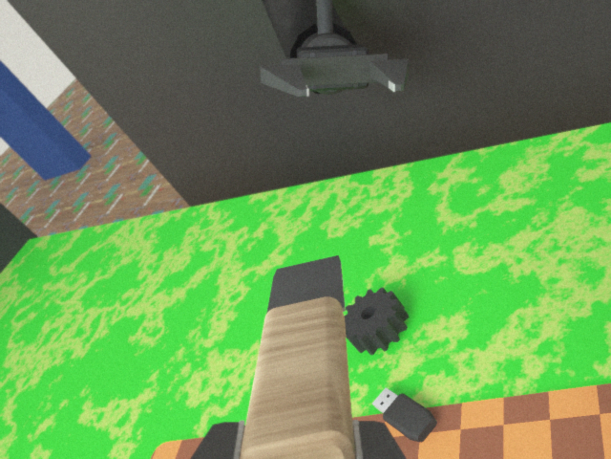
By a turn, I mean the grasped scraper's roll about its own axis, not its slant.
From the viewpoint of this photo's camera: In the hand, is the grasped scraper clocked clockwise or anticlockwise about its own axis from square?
Anticlockwise
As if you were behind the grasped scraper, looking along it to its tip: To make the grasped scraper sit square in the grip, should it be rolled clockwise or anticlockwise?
Clockwise
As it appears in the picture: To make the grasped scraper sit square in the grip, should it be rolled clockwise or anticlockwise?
Clockwise
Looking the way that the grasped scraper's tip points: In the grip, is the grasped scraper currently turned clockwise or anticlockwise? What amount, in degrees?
Anticlockwise, 13.4 deg
